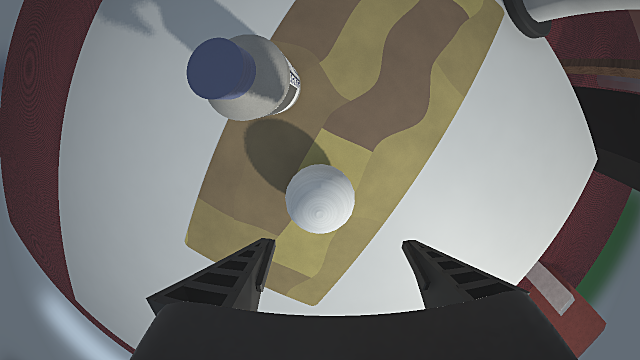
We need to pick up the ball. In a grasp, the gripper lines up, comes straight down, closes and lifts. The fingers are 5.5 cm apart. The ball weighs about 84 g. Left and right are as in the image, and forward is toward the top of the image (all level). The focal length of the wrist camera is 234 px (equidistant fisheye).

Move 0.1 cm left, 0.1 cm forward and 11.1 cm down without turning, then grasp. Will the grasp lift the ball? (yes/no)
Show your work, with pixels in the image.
Open fingertips: (297, 169) and (360, 171)
Their height above the table: 4.0 cm
Way in: clear.
The fingers overlap it by 0.7 cm from their tips.
They only catch its edge, so the first finger pushes it aside.
Answer: no

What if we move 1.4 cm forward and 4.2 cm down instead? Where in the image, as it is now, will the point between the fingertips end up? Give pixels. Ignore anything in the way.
(335, 181)

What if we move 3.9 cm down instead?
(335, 206)
